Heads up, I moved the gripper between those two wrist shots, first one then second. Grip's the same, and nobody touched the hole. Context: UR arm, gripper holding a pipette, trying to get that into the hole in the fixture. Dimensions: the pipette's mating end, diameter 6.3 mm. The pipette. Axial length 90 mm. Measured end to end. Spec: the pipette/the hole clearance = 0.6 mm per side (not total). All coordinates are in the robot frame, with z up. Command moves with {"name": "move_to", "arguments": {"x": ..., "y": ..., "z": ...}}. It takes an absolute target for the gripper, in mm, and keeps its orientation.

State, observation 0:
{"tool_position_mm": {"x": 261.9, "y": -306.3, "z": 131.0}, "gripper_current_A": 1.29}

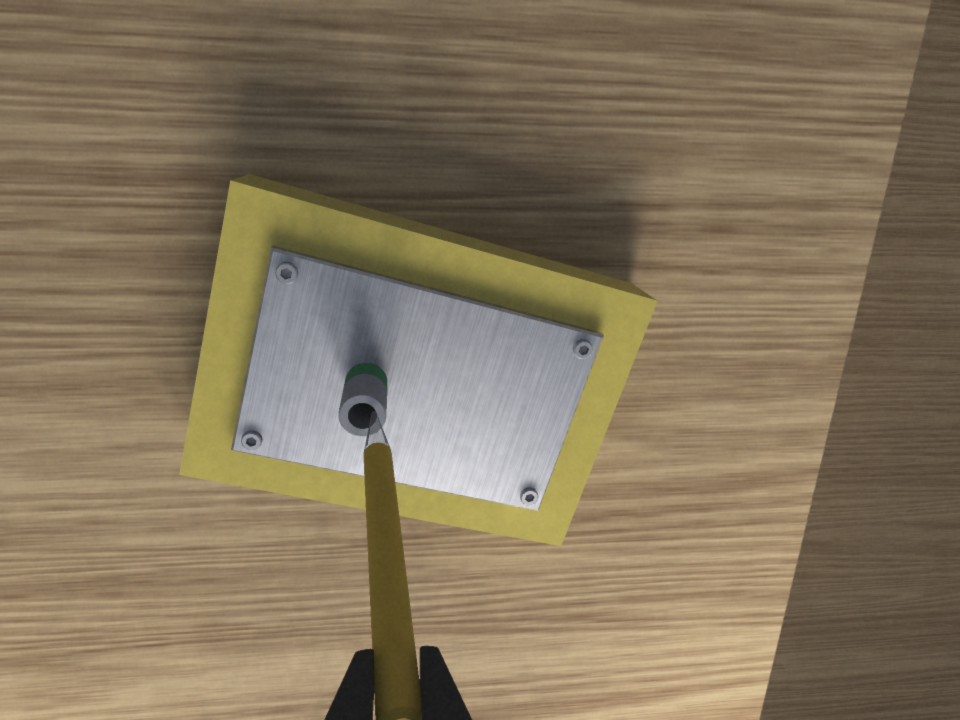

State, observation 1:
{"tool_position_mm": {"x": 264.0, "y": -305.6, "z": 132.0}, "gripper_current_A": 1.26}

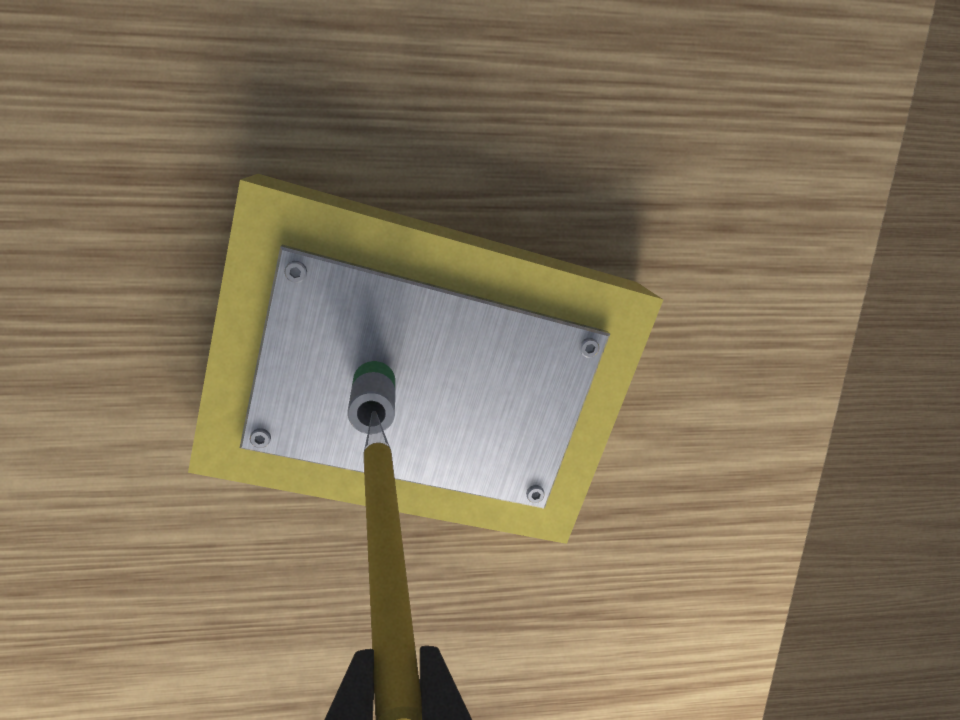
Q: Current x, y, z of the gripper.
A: {"x": 264.0, "y": -305.6, "z": 132.0}

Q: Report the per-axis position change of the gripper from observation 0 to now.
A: {"x": 2.1, "y": 0.7, "z": 1.0}

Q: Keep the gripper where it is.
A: {"name": "move_to", "arguments": {"x": 264.0, "y": -305.6, "z": 132.0}}

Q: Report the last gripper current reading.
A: 1.26 A
